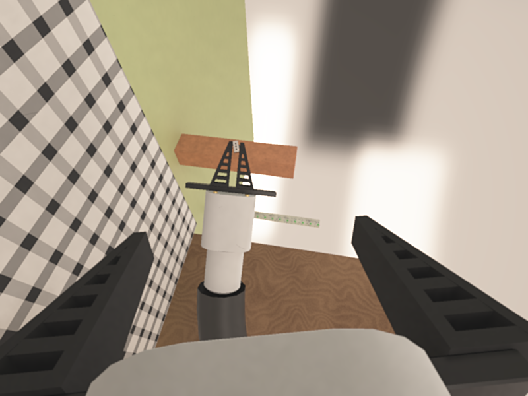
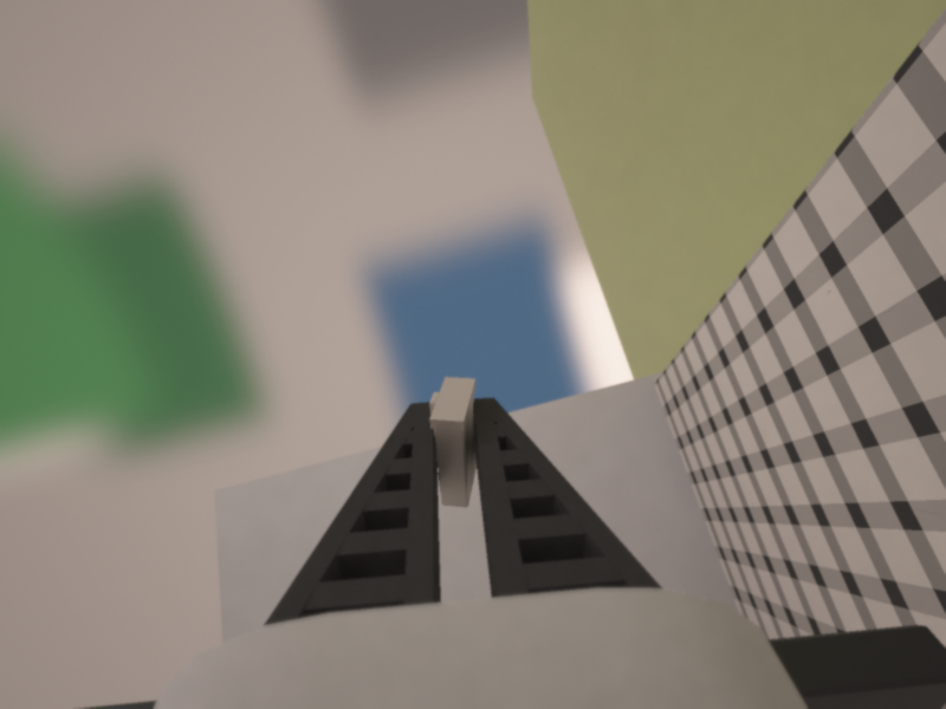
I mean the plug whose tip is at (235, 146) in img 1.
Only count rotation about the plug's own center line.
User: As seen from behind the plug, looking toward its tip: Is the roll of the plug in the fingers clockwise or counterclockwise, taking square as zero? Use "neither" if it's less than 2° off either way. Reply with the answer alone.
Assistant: clockwise
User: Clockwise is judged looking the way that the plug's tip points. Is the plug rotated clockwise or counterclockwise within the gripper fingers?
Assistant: clockwise
